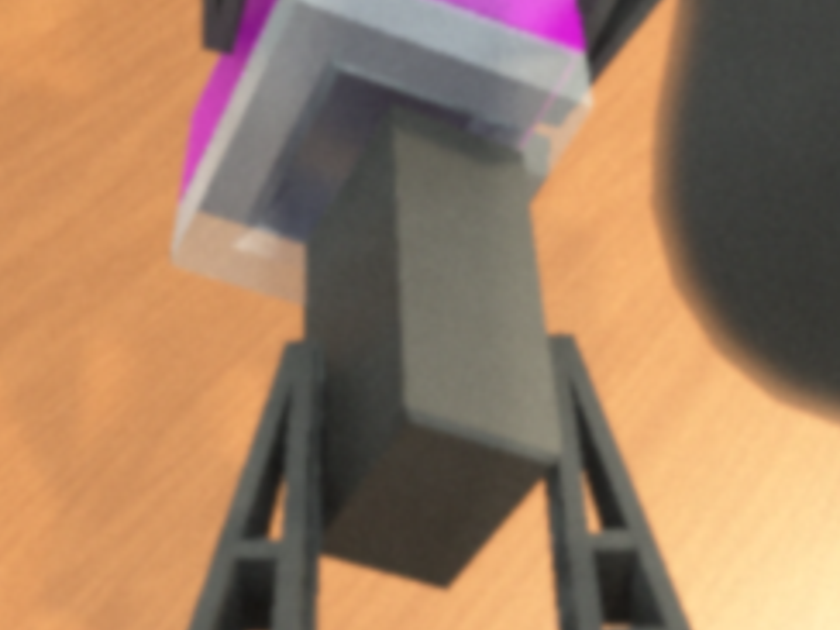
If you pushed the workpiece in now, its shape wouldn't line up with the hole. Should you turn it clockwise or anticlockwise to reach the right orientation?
Turn it anticlockwise.
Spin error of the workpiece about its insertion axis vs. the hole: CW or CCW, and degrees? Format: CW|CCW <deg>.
CW 3
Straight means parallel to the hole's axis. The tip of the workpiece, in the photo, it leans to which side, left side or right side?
left
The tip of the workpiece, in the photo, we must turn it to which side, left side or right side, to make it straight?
right
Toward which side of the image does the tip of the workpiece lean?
Left
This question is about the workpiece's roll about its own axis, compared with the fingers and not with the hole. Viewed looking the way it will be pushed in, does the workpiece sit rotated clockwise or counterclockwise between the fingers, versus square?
clockwise
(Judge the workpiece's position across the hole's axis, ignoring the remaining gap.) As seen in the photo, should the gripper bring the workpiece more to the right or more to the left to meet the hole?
It should bring it more to the left.
